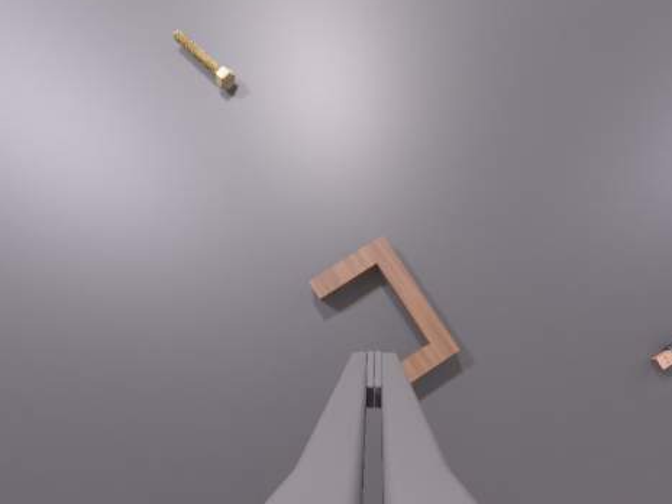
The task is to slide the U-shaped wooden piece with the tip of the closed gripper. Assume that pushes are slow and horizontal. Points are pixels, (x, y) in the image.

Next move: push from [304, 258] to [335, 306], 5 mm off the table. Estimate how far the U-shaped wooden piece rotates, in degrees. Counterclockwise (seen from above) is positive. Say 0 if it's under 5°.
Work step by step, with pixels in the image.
In the image, it goes mostly down.
The center of mass is at [393, 310].
The push's line passes left of the center of mass.
Pushing down, left of the center of mass, turns it counterclockwise.
Answer: 19
